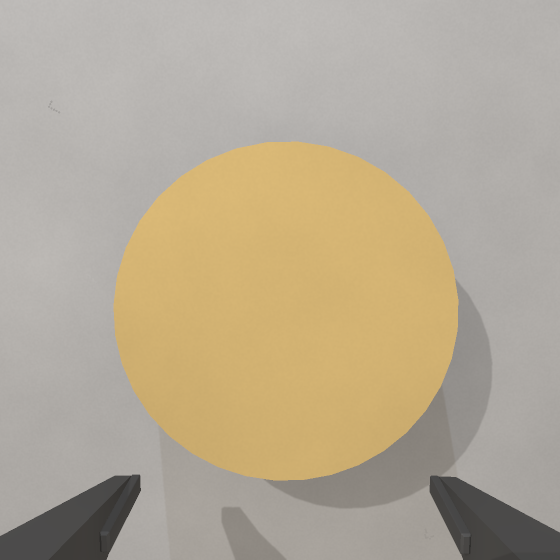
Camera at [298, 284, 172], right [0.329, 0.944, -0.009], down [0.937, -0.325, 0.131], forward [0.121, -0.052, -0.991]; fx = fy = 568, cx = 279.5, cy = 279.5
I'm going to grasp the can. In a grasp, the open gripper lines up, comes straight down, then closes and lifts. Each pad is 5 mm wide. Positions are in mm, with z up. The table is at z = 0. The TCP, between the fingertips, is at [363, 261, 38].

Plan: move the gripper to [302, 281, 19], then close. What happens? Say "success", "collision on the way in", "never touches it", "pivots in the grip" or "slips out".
collision on the way in

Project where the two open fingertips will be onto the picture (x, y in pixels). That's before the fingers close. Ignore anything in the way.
[145, 221] and [412, 221]

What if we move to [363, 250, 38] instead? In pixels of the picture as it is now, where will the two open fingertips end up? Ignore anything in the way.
[98, 496] and [385, 497]

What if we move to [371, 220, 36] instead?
[5, 553] and [281, 554]

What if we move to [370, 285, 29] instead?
[241, 462] and [513, 463]

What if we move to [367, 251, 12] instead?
[137, 462] and [378, 463]

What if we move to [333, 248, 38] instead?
[46, 387] and [340, 388]
